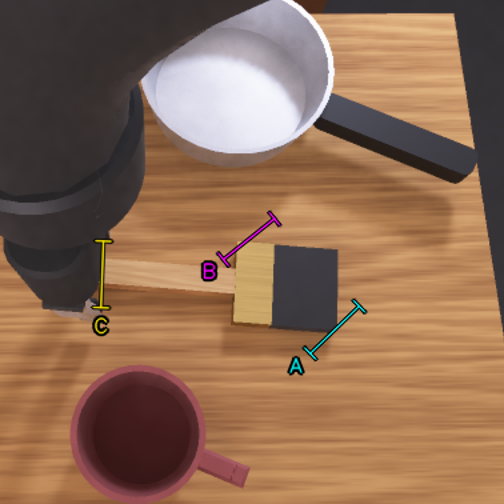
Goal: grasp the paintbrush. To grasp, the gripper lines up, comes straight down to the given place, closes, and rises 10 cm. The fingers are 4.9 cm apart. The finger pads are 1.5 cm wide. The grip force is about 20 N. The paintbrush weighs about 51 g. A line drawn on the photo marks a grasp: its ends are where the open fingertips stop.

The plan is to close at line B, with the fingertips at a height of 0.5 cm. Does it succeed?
No.
